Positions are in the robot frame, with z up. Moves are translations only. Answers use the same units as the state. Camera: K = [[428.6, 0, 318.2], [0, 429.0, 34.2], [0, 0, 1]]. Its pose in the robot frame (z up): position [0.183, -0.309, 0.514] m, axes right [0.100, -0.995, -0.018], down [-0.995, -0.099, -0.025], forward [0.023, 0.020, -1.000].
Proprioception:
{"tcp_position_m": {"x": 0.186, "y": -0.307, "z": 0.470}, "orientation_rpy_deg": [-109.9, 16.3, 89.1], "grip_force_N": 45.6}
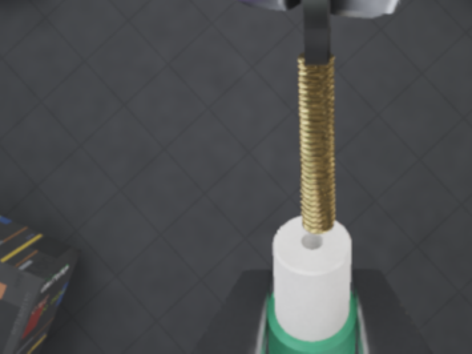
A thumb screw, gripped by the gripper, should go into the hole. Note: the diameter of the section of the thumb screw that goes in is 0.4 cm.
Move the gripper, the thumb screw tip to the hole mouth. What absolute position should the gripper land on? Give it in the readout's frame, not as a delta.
{"x": 0.171, "y": -0.307, "z": 0.441}
